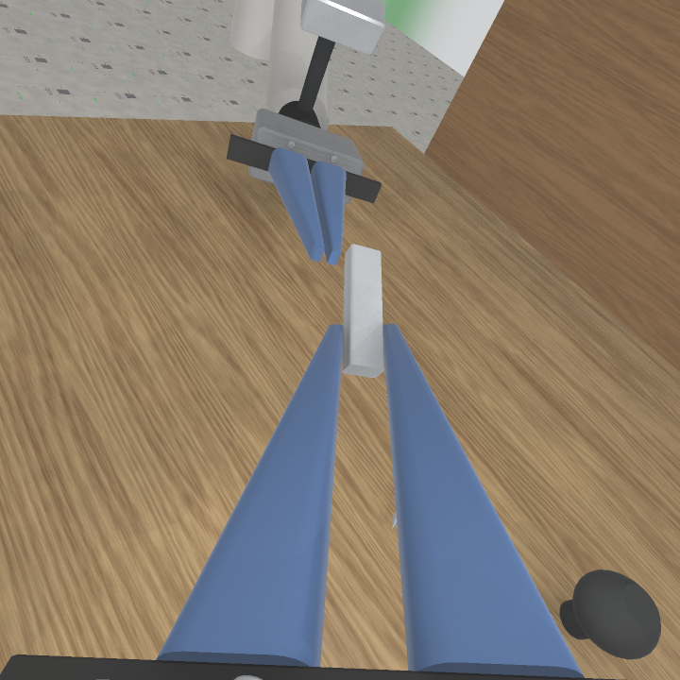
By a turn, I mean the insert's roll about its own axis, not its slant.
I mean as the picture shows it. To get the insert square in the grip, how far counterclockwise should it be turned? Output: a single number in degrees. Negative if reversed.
24

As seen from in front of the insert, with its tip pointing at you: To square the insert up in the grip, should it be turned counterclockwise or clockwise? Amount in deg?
clockwise, 24°
